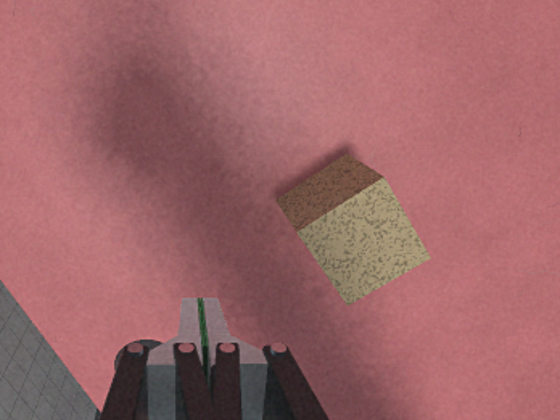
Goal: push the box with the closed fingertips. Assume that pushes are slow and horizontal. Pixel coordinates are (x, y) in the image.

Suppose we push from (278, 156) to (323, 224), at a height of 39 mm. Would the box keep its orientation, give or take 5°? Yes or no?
No
